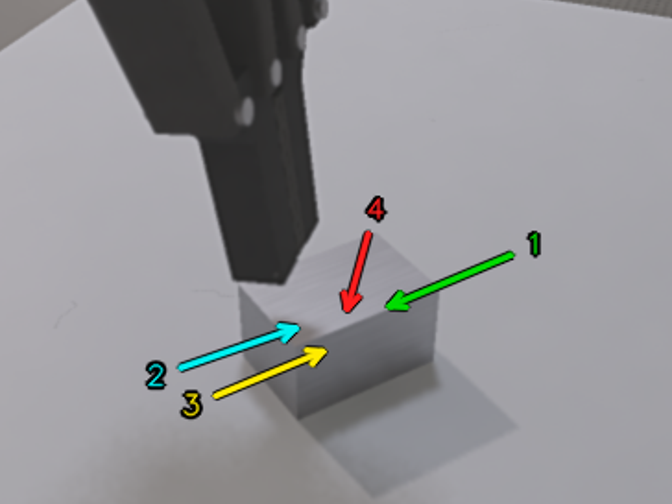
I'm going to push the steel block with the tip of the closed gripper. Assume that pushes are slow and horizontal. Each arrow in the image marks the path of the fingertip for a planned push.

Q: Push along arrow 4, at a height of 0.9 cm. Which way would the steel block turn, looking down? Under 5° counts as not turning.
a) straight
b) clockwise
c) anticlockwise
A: b
